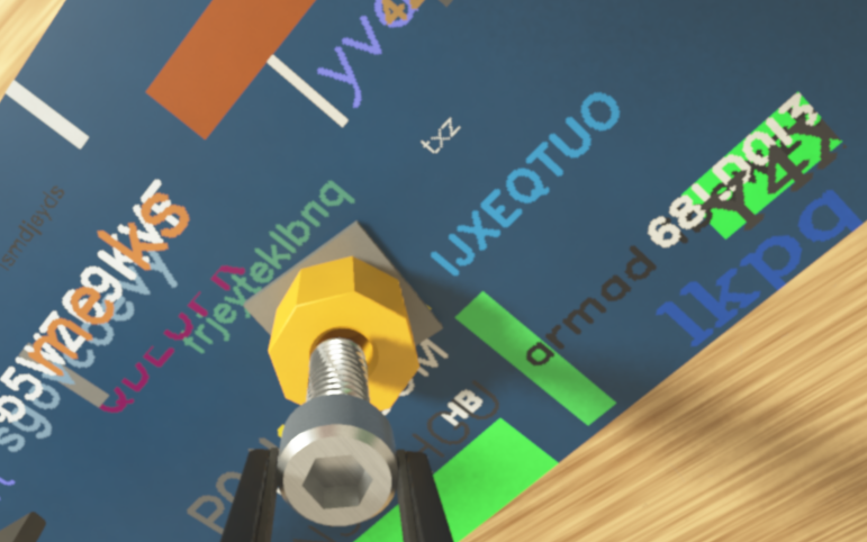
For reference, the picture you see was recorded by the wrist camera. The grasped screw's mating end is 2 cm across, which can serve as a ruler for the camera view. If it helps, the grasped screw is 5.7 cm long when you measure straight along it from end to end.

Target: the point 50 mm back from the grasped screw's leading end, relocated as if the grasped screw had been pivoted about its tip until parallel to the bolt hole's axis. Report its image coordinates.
(337, 471)

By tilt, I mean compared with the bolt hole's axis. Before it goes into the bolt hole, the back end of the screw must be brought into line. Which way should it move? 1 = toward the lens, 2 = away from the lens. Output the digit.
2

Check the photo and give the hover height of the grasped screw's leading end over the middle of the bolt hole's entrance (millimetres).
9.1 mm

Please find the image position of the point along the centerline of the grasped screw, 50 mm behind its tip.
(337, 462)

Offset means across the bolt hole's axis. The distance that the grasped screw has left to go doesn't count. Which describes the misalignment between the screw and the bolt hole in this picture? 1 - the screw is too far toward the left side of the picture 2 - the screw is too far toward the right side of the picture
1

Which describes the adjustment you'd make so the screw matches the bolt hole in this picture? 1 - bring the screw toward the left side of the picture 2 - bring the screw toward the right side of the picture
2

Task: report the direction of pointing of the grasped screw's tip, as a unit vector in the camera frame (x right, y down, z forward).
[0.02, -0.30, 0.95]

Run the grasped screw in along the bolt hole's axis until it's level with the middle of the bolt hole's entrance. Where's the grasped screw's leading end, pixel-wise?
(338, 348)

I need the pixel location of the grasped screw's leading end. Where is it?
(338, 362)

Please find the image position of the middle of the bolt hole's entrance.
(343, 356)

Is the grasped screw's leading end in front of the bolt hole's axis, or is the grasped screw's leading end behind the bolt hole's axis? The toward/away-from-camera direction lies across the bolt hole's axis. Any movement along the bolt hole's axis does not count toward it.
in front

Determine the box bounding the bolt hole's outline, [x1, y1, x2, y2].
[314, 331, 373, 381]

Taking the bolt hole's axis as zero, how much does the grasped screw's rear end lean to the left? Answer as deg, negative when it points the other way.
0

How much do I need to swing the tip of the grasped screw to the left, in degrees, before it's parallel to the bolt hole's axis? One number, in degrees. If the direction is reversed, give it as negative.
0

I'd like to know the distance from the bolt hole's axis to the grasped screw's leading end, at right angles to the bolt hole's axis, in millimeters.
4.1 mm
